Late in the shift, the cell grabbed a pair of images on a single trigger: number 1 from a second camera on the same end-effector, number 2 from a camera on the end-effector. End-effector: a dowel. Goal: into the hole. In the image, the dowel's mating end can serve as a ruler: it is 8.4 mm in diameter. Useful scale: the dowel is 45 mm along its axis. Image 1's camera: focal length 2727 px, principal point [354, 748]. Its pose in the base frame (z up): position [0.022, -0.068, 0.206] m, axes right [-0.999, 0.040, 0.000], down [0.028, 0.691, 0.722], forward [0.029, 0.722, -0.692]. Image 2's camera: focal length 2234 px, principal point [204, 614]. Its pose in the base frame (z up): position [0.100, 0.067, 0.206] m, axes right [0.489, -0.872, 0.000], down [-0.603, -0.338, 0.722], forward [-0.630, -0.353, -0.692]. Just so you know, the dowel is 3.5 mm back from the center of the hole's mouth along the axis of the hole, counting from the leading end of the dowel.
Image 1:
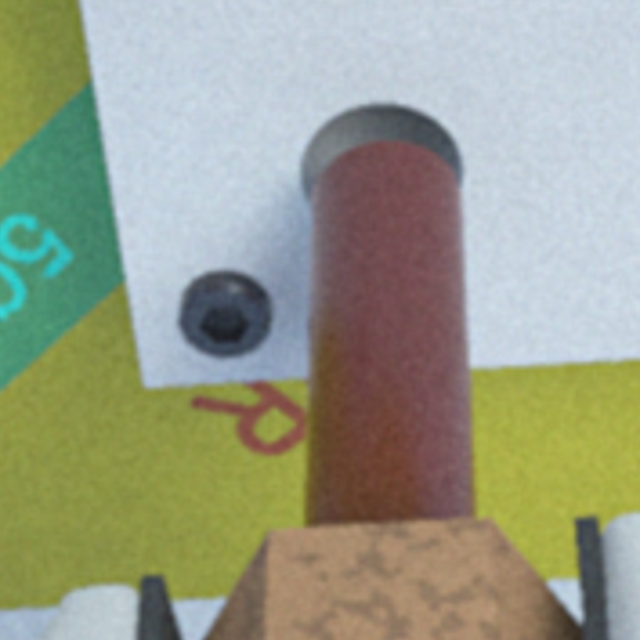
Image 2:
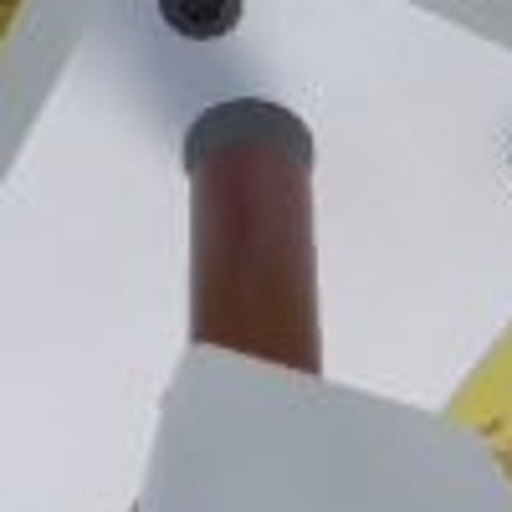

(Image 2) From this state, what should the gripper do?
It's lined up and straight, so guide it straight in.
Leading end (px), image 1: [387, 205]
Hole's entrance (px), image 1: [381, 173]
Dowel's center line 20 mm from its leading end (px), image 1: [389, 438]
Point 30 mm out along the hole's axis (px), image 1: [386, 530]
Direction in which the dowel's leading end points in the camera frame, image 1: [0.00, -0.72, 0.69]
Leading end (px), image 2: [250, 189]
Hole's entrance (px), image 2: [248, 155]
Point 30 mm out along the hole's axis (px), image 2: [255, 448]
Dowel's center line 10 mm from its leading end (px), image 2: [253, 281]
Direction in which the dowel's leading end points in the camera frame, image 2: [0.00, -0.72, 0.69]
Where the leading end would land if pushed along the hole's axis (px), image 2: [249, 160]
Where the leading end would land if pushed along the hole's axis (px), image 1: [386, 169]
